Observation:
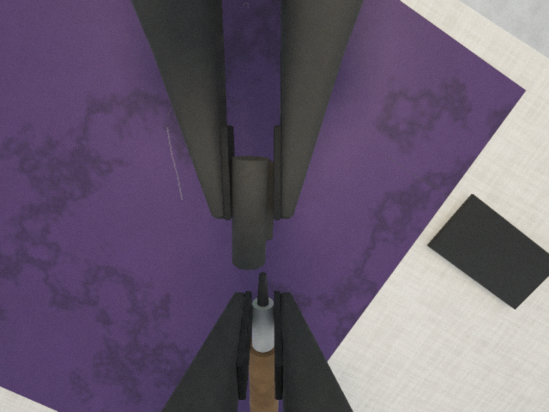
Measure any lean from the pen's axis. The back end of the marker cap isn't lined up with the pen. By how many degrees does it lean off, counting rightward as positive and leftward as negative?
+2°
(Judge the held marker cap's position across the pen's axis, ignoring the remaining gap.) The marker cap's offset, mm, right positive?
-4 mm
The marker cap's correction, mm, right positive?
4 mm
